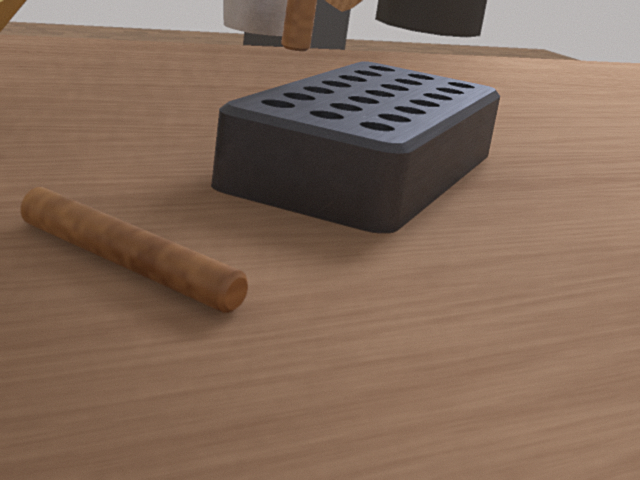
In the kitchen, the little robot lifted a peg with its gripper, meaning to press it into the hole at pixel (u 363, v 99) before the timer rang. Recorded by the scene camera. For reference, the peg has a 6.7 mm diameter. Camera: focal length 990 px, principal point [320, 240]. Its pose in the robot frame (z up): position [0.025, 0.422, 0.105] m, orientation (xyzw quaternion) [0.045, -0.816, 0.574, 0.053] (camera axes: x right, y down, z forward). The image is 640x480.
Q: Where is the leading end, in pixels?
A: [295, 49]

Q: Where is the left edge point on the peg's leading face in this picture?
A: [284, 47]

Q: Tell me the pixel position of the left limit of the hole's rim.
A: [347, 97]

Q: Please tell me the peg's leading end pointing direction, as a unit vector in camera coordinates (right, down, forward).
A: [-0.15, 0.94, 0.32]

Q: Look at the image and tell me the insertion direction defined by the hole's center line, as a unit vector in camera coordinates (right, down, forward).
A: [-0.14, 0.93, 0.34]

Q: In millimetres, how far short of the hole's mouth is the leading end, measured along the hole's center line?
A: 7 mm

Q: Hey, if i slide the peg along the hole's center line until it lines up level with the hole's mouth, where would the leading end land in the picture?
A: [291, 79]

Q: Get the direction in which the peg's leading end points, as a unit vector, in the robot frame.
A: [0.01, 0.02, -1.00]

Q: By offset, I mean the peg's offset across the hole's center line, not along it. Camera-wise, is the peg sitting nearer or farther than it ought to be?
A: farther

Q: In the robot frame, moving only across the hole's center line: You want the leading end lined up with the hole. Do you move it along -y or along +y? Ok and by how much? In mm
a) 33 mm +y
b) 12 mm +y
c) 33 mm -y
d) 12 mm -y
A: b

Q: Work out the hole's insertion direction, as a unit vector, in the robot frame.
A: [0.00, 0.00, -1.00]

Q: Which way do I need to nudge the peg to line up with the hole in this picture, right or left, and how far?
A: Right, 17 mm

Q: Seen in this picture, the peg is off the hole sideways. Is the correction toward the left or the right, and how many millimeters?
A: Toward the right, 17 mm
